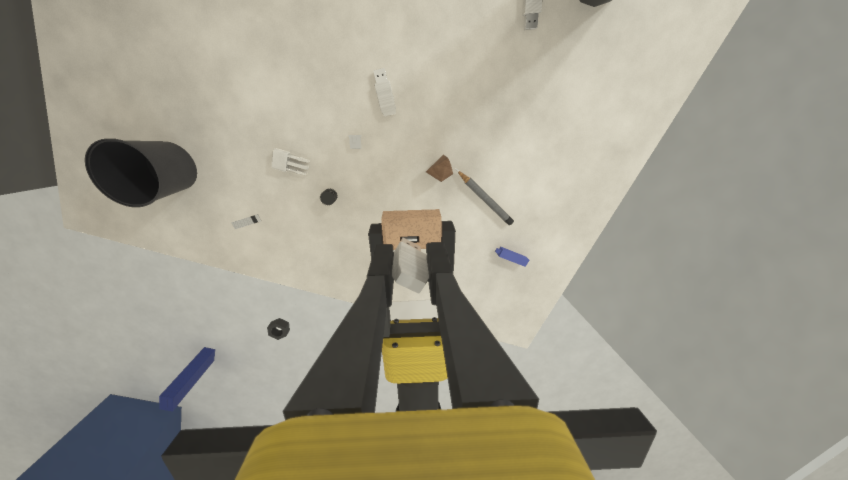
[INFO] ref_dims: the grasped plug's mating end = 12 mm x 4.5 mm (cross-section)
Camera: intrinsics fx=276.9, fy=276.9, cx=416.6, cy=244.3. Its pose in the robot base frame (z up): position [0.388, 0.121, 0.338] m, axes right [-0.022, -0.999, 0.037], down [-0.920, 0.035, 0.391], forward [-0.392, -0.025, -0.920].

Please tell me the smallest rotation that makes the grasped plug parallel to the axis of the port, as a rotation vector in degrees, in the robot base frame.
[0, -6, 0]

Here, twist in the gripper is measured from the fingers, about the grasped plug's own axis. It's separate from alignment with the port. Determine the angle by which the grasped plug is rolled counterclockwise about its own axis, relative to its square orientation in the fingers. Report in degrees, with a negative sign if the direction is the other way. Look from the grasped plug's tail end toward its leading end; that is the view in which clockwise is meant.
-31

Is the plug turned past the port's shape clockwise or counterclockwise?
clockwise

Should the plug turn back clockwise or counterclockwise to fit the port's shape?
counterclockwise

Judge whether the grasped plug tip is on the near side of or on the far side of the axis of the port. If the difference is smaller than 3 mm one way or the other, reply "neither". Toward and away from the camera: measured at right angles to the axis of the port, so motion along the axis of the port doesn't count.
Near side

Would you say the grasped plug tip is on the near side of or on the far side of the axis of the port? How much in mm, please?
Near side, 5.7 mm

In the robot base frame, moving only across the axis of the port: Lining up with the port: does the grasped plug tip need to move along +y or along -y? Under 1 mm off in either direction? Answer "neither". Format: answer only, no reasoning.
neither

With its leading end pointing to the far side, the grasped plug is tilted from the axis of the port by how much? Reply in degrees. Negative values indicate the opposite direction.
6

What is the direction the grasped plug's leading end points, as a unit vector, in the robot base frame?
[-0.01, -0.01, -1.00]

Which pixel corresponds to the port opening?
(409, 239)

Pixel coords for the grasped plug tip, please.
(410, 244)

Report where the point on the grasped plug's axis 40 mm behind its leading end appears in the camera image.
(410, 278)

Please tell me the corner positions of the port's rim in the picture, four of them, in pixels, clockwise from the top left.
(399, 236), (419, 235), (419, 242), (400, 243)

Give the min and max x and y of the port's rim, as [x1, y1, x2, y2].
[399, 235, 419, 243]

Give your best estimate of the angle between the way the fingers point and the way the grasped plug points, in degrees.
0°

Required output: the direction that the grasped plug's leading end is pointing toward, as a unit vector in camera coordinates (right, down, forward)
[-0.03, -0.38, 0.92]

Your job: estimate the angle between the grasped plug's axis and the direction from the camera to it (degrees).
23°

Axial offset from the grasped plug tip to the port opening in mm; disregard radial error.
18.1 mm

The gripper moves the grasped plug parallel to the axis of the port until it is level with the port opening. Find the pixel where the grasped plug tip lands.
(409, 231)
